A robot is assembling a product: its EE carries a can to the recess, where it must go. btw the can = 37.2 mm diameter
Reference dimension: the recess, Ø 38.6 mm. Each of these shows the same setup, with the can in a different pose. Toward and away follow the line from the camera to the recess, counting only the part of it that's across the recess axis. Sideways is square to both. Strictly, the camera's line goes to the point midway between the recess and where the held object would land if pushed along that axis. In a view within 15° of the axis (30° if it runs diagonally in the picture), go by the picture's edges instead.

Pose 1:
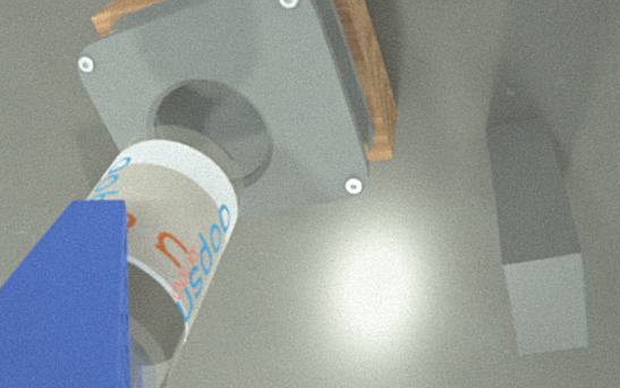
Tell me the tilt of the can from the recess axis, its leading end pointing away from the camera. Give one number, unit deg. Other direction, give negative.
0
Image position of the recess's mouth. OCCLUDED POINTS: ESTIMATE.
(208, 139)
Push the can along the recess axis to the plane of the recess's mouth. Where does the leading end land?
(209, 132)
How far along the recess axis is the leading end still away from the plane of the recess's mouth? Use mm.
26.5 mm

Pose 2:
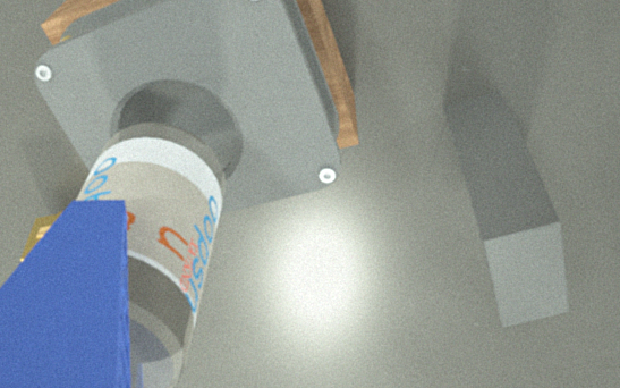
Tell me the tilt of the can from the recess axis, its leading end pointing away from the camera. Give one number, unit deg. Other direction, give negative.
0
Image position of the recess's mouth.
(175, 140)
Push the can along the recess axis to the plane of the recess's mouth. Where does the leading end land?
(175, 140)
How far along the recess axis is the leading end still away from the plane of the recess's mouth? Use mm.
19.2 mm

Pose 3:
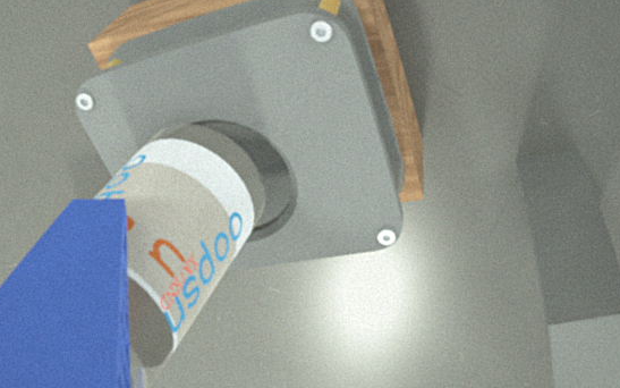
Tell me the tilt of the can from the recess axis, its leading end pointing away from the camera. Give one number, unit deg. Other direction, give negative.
-6
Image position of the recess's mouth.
(224, 185)
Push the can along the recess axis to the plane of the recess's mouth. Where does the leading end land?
(209, 171)
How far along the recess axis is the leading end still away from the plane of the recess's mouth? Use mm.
3.3 mm

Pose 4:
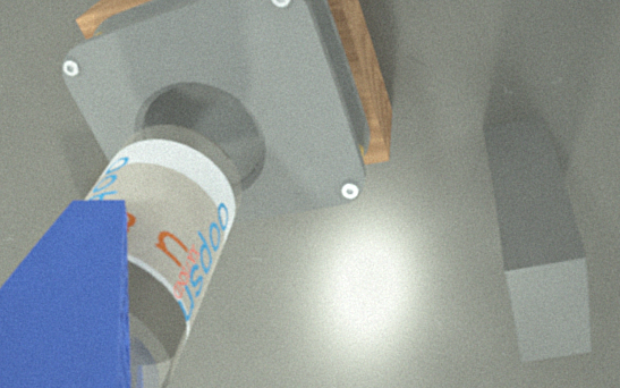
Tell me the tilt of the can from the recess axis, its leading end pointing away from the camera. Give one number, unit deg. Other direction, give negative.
0
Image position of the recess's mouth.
(198, 144)
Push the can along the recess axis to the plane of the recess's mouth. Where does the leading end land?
(198, 144)
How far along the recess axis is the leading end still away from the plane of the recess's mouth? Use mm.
18.9 mm

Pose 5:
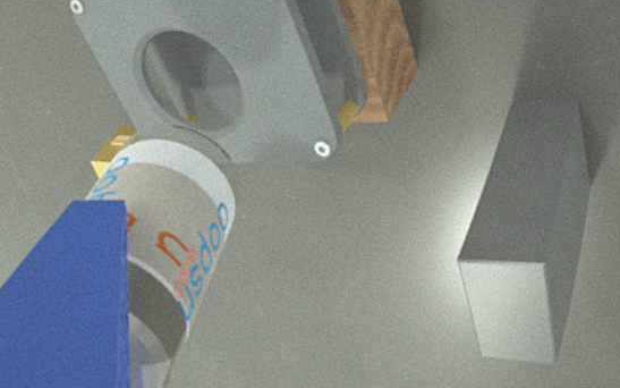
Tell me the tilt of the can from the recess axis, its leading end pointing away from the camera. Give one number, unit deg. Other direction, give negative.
+16
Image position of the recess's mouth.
(186, 85)
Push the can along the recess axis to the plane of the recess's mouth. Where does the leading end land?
(234, 115)
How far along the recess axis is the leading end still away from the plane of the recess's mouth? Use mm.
32.5 mm

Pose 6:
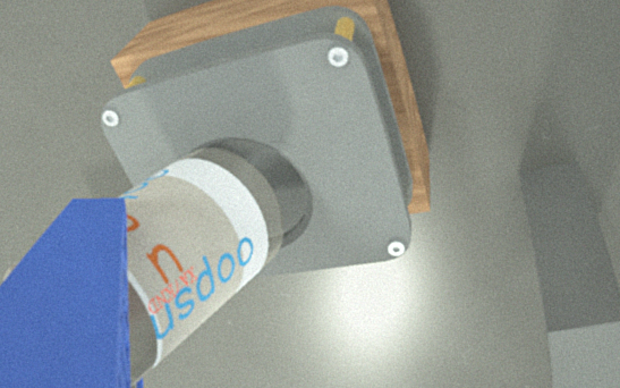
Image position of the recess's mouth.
(242, 198)
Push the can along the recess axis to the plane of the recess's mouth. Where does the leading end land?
(240, 182)
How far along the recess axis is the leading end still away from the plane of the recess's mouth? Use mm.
12.5 mm

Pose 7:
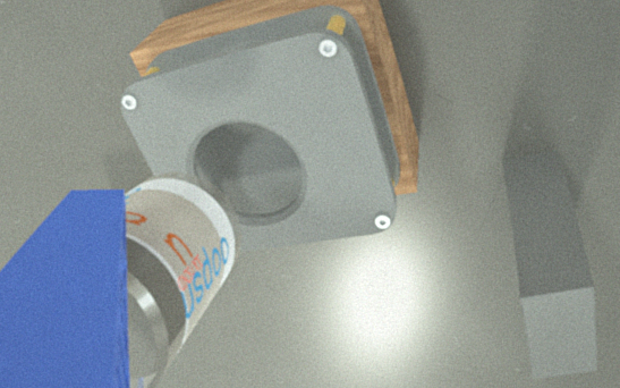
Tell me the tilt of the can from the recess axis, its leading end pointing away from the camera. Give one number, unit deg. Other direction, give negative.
+18
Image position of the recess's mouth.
(245, 175)
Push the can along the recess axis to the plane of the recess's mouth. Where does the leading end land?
(214, 169)
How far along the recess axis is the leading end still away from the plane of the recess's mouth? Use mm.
34.1 mm

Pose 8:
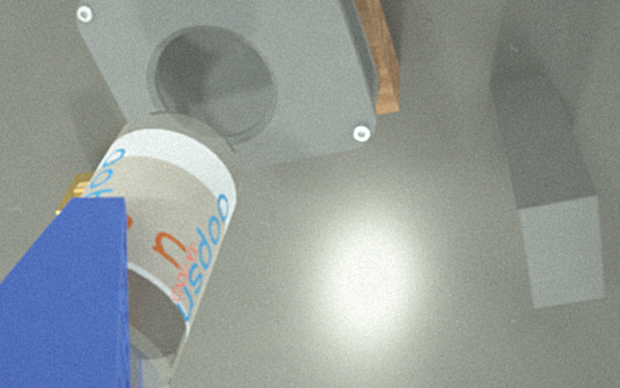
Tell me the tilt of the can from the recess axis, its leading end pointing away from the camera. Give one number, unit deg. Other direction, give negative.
-6
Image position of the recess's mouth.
(210, 88)
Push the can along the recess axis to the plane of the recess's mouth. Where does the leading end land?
(209, 110)
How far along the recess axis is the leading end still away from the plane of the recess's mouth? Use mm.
31.0 mm
